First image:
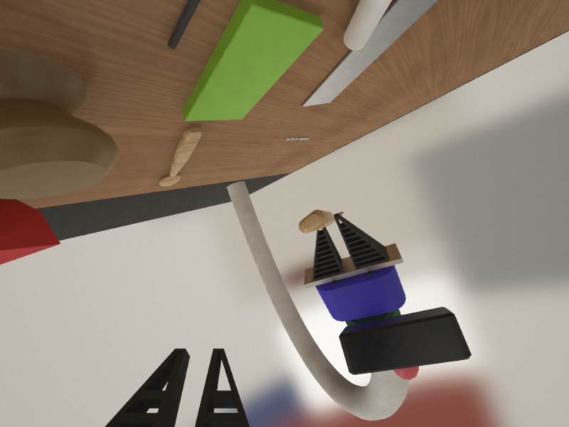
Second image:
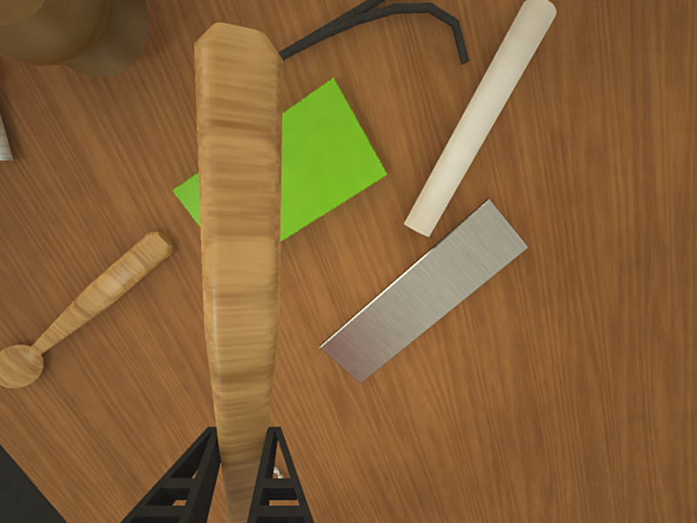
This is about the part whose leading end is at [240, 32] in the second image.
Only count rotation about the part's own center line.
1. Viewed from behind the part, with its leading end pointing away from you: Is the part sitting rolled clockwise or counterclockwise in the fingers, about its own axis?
clockwise
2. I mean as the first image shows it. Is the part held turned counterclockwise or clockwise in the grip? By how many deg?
18° counterclockwise
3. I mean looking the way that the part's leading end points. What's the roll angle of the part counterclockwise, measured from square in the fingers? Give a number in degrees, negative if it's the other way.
-18
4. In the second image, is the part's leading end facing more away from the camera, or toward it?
away
